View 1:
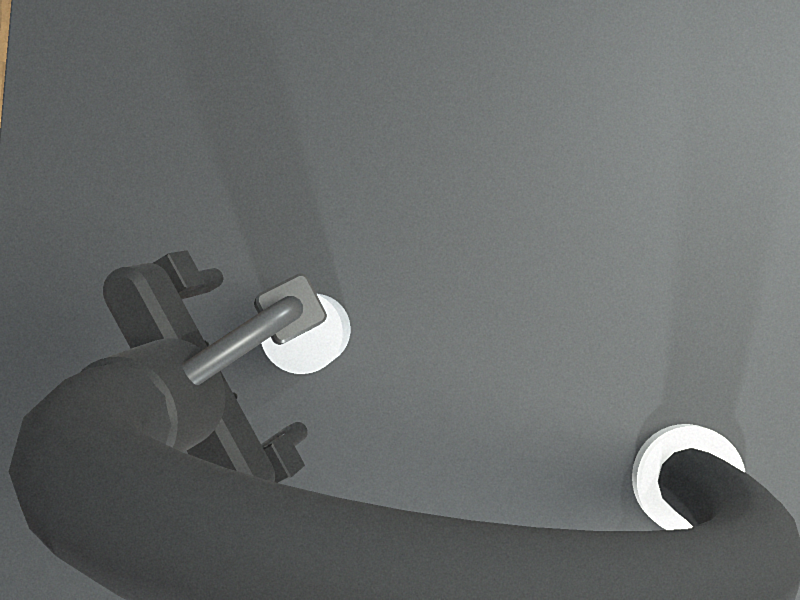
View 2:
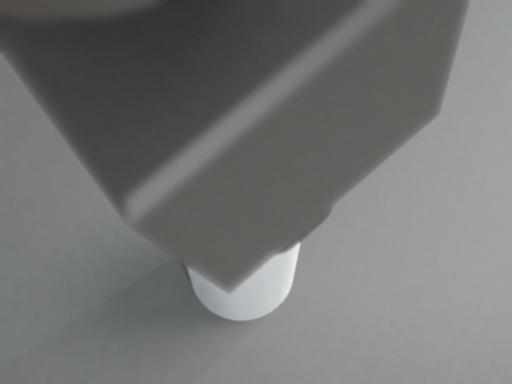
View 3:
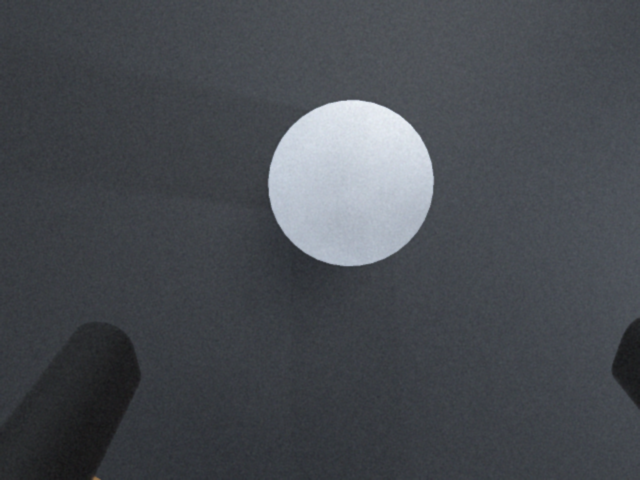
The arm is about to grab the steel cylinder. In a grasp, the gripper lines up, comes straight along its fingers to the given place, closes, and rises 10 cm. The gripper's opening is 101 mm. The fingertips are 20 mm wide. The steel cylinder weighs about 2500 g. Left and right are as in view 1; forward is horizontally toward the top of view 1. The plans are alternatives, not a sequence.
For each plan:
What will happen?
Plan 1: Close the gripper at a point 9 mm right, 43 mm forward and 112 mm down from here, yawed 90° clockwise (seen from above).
It slips out as the fingers close.
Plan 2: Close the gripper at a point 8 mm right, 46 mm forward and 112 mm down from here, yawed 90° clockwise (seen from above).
It slips out as the fingers close.
